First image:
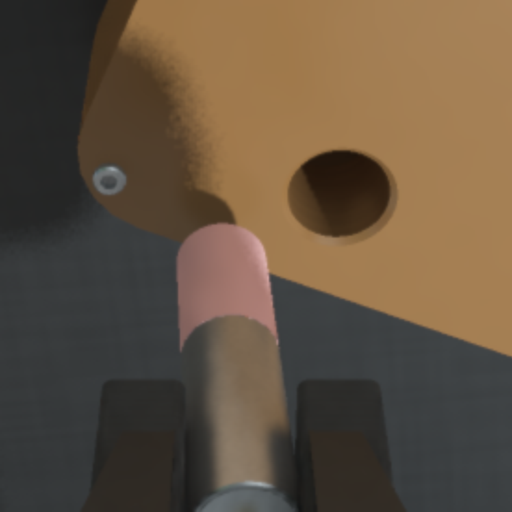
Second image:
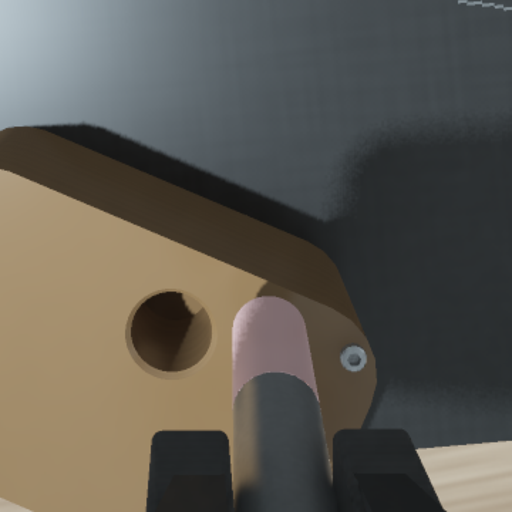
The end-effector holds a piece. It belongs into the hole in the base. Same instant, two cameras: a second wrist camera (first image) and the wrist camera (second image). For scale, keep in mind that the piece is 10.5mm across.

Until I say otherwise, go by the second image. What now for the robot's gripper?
Swing the piece's tail end 2.2 degrees right and 2.5 degrees closer to the camera, pivoting on its tip. Move the piece 14.5 mm left and 3.6 mm farther from the camera. Then push it straight in.
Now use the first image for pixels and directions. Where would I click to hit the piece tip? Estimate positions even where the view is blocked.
(221,260)
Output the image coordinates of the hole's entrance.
(339,197)
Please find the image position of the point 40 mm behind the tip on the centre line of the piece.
(243,498)
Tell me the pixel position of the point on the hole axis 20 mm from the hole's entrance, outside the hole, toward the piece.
(355,299)
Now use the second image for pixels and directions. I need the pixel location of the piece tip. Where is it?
(269,330)
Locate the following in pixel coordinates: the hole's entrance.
(171,334)
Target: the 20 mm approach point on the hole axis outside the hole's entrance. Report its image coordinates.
(164,413)
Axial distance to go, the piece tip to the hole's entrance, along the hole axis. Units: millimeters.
6.8 mm
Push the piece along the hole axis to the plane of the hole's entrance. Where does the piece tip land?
(265,307)
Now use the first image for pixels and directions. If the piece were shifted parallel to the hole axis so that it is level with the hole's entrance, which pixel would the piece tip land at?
(220,227)
